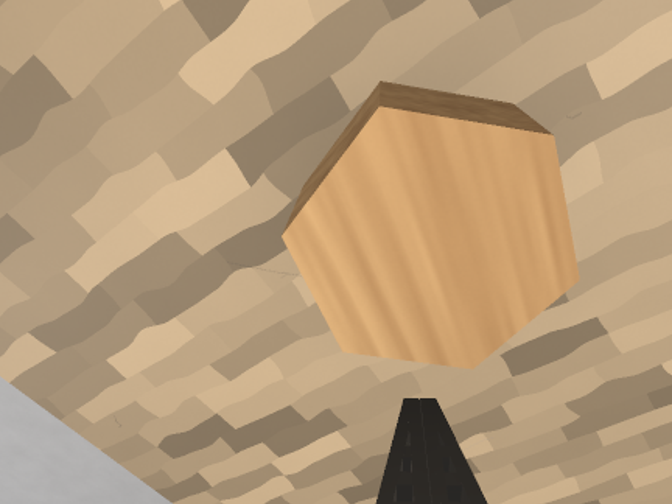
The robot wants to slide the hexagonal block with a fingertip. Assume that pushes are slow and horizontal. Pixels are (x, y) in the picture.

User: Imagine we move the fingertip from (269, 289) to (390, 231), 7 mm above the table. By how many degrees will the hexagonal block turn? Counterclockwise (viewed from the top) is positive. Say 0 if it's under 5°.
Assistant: 0
